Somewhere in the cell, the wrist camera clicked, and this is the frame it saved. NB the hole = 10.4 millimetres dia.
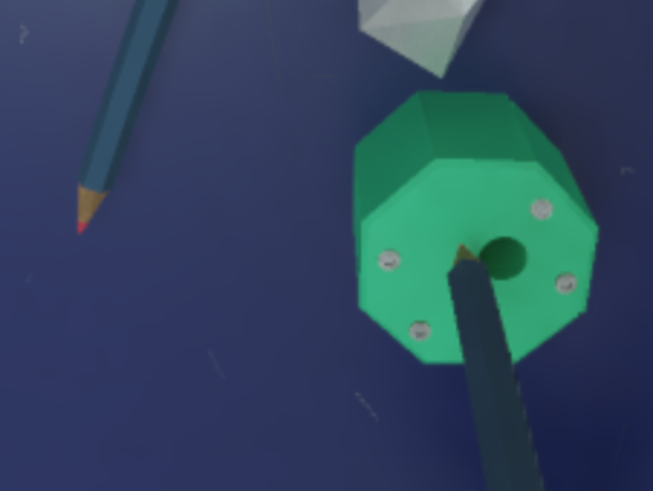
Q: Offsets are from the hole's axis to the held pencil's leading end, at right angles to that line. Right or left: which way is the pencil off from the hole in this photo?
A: It's off to the left.
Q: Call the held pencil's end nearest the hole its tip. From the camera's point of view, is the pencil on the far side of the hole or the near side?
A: The near side
